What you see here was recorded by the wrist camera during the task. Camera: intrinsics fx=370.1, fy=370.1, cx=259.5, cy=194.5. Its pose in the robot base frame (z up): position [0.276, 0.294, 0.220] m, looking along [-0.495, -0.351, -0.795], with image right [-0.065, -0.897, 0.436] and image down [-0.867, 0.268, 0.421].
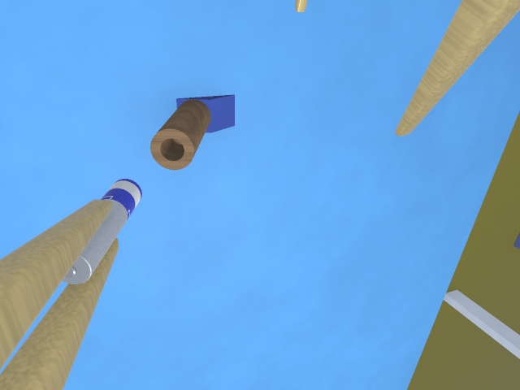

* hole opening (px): [172, 149]
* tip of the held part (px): [127, 191]
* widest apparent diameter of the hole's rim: 25 px
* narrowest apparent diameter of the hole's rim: 22 px
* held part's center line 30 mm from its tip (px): [92, 238]
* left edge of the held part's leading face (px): [113, 191]
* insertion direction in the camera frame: [0.01, -0.45, 0.89]
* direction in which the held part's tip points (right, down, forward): [0.01, -0.45, 0.89]
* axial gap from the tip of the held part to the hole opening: 43.6 mm
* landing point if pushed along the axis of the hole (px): [158, 149]
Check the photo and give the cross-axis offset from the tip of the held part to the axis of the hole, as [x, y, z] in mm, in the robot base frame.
[-0.6, -5.5, 2.8]
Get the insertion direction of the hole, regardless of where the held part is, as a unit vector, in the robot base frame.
[-0.05, -0.45, -0.89]
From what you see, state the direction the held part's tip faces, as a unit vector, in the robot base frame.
[-0.05, -0.45, -0.89]
